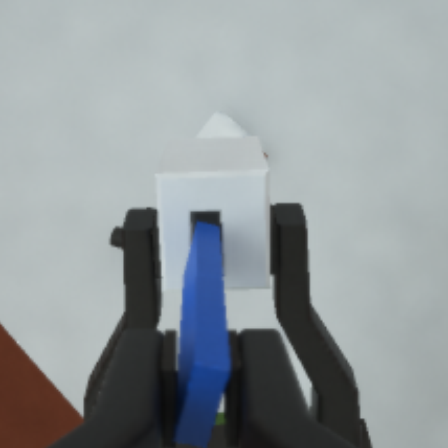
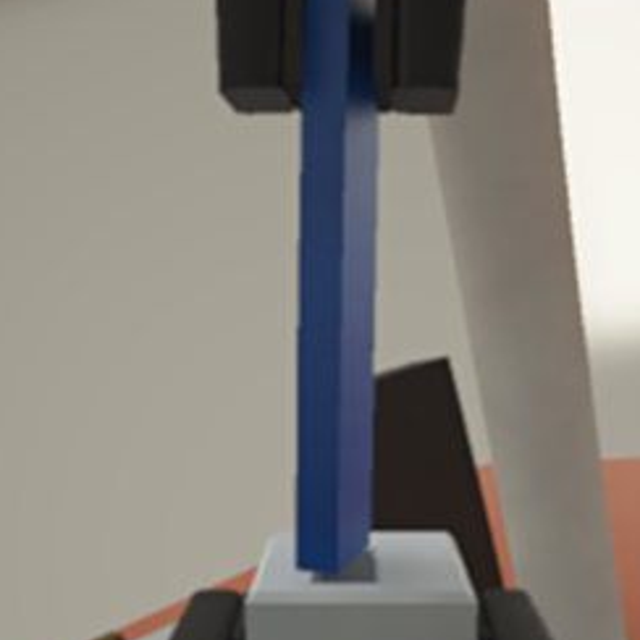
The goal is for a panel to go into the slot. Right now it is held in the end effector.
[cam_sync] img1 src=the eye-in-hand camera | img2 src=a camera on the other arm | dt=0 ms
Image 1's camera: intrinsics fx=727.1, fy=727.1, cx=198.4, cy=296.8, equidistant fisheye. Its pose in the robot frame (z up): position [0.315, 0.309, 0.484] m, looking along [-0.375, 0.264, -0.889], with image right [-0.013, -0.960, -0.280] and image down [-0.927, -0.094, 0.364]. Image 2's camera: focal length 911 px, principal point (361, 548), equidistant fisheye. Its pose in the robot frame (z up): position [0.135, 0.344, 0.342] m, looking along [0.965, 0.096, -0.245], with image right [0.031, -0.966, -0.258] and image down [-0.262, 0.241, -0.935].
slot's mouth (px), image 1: (207, 243)
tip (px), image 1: (201, 250)
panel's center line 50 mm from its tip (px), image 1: (201, 330)
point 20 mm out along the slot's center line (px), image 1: (205, 269)
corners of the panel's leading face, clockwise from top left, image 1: (197, 220), (219, 226), (204, 279), (183, 274)
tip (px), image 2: (334, 558)
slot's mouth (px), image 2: (346, 563)
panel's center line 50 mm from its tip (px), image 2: (340, 187)
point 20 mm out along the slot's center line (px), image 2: (345, 420)
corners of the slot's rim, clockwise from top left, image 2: (320, 547), (374, 547), (375, 582), (315, 582)
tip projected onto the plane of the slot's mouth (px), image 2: (334, 566)
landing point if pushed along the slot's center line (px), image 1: (201, 249)
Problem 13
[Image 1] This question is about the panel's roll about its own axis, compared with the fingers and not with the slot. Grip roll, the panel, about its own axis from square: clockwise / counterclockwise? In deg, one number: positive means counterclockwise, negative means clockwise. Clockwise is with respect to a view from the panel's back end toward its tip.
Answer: -14.0
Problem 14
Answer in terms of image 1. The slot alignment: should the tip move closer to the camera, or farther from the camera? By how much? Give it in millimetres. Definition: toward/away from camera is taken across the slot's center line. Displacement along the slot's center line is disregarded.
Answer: closer, 2 mm
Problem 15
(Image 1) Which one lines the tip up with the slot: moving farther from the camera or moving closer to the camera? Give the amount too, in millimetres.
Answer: closer, 2 mm
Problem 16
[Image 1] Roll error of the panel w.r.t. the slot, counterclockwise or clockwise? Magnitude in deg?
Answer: clockwise, 16.3 degrees
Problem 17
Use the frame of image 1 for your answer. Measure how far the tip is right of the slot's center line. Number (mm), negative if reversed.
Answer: -1
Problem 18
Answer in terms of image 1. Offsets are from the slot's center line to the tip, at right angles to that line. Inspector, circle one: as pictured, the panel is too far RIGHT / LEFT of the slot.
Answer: Left
